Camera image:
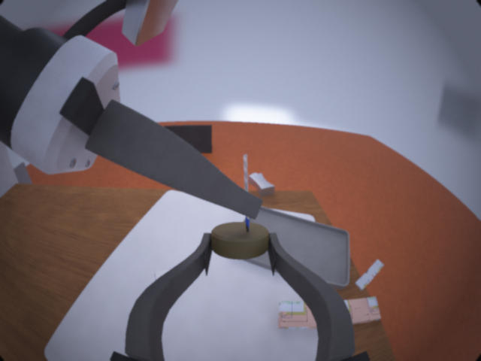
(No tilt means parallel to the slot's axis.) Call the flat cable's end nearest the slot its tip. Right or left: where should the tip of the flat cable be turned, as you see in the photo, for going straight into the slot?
left
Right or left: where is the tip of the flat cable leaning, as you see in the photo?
right
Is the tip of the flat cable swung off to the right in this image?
Yes.
